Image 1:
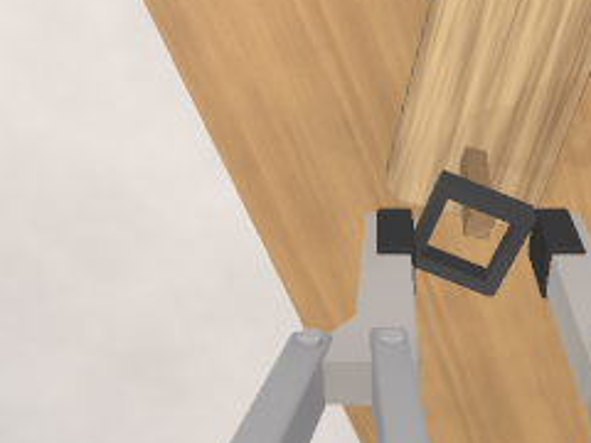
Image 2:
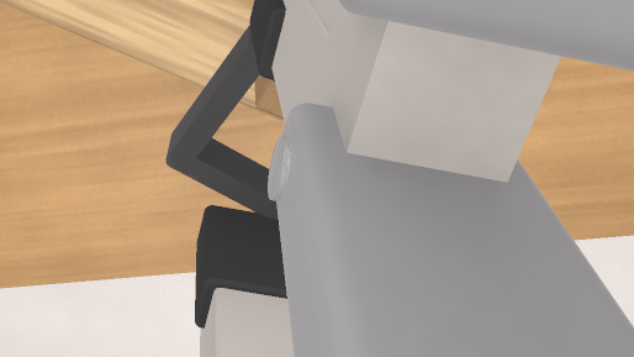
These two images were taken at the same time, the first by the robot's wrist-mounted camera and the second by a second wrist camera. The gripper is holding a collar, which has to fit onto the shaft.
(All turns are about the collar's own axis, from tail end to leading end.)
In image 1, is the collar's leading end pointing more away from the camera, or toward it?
away
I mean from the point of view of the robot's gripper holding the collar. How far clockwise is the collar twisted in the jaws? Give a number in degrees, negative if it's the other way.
20
